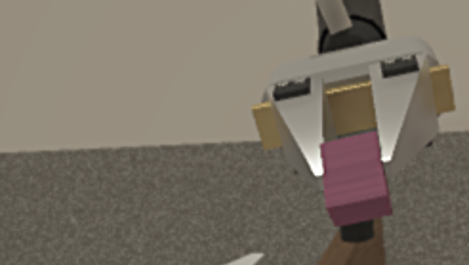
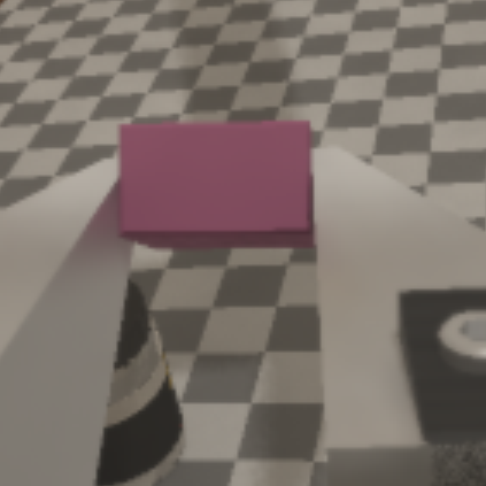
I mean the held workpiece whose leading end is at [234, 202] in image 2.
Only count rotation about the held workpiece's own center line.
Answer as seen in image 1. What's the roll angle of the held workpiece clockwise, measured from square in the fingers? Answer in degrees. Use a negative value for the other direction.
-2

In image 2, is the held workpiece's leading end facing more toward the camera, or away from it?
Away
